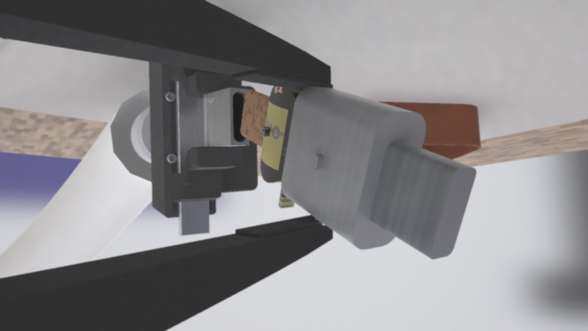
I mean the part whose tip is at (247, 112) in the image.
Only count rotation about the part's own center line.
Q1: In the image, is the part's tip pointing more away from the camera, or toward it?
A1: Away
